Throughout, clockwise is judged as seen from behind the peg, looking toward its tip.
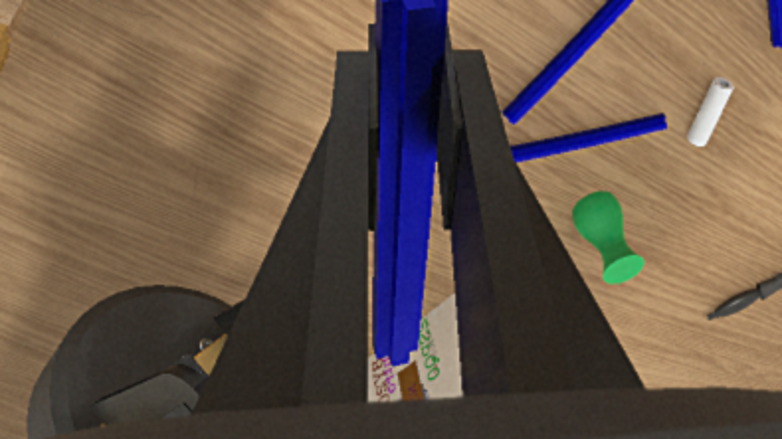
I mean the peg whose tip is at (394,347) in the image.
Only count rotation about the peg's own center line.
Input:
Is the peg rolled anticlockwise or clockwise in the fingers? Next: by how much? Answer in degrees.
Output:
anticlockwise, 13.3°
